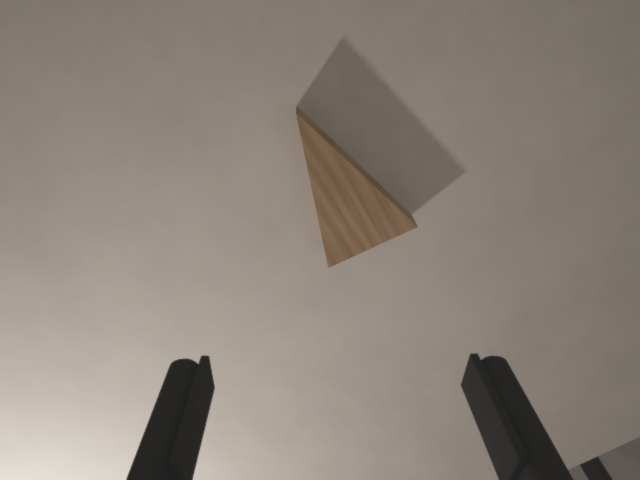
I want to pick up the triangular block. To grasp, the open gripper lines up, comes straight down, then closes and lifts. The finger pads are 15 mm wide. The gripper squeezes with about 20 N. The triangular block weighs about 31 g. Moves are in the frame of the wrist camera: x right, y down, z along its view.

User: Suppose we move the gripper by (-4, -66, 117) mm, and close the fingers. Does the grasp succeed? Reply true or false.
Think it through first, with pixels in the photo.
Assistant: Open fingertips: (259, 197) and (387, 197)
Their height above the table: 9 mm
Way in: a finger hits the triangular block at (391, 201).
Answer: false

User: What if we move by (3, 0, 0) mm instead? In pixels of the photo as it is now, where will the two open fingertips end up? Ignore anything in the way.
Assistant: (221, 371) and (473, 368)

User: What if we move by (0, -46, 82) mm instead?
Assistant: (256, 228) and (406, 228)

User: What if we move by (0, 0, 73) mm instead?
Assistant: (253, 320) and (410, 319)

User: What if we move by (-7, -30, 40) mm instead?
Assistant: (222, 263) and (412, 263)
